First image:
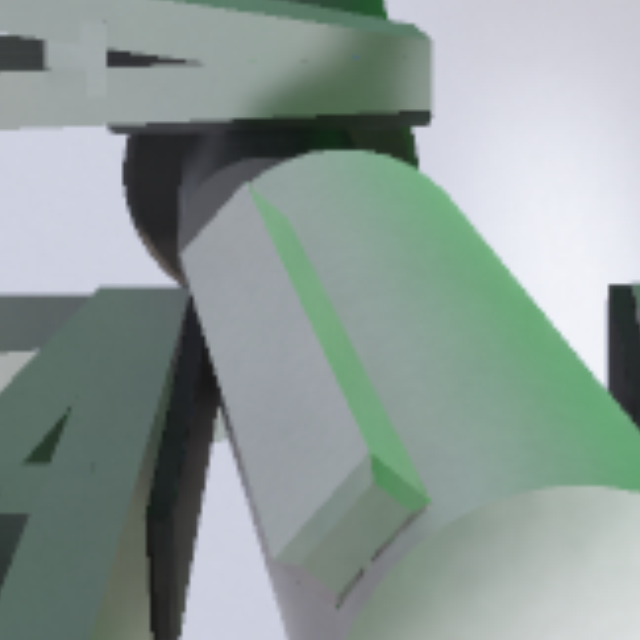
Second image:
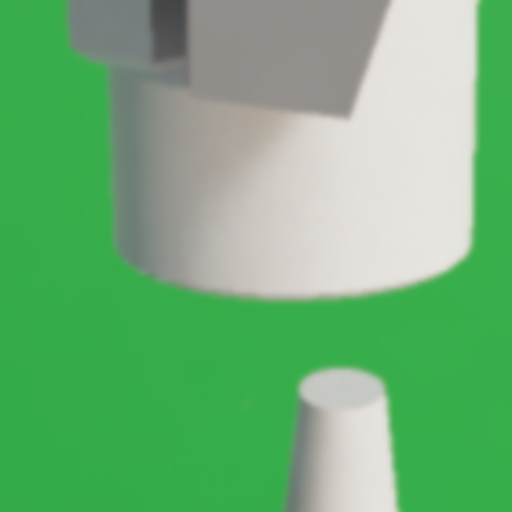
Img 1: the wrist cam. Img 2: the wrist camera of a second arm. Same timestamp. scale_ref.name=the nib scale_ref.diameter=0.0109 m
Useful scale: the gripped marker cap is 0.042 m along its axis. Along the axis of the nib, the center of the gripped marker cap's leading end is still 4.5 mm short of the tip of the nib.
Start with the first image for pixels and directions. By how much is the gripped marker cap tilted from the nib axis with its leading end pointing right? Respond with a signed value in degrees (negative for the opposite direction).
-7.8

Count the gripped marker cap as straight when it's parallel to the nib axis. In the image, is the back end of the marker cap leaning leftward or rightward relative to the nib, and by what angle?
Rightward, 7.8°

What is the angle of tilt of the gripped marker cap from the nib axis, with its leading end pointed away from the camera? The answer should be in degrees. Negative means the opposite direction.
+0.6

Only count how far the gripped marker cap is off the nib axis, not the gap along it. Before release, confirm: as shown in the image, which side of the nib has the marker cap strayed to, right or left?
Right

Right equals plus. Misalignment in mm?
3.5 mm

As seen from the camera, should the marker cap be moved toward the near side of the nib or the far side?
far

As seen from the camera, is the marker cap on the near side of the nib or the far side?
near

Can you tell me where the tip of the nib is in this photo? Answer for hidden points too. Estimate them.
(265, 300)

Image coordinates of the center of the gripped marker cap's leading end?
(337, 290)

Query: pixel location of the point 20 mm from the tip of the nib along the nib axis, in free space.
(258, 452)

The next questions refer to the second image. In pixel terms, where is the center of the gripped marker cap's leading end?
(292, 244)

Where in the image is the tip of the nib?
(342, 389)

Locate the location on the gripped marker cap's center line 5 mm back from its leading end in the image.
(291, 120)

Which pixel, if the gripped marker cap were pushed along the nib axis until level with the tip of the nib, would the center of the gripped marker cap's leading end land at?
(292, 346)

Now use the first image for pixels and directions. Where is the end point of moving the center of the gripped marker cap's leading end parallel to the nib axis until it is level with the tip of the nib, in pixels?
(336, 262)
